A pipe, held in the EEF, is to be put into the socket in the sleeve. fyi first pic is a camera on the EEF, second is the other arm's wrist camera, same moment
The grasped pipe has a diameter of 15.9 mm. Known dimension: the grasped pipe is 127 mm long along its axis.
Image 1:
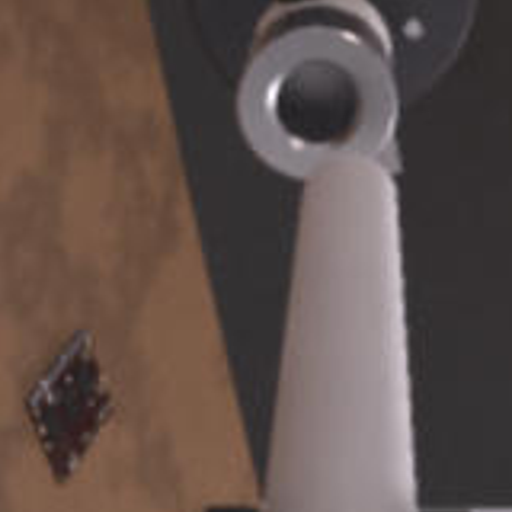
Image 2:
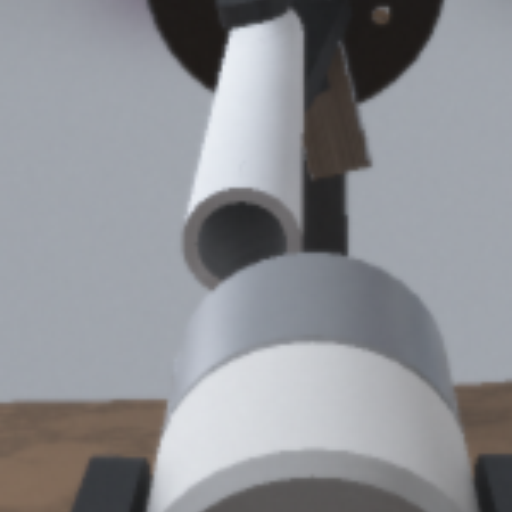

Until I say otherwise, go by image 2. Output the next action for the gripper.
Shift the pipe 0.9 cm right and 0.4 cm farther from the camera. Then guide it straight in.
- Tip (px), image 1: x=349, y=196
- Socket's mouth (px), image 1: x=316, y=106
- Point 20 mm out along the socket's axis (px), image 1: x=312, y=137
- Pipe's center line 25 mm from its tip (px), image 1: x=347, y=252
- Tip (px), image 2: x=241, y=244
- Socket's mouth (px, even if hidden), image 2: x=312, y=376
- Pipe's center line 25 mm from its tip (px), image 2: x=249, y=183
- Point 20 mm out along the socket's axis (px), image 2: x=311, y=304
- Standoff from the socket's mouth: 2.9 cm
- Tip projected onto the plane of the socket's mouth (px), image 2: x=230, y=338
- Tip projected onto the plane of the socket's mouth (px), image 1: x=350, y=145
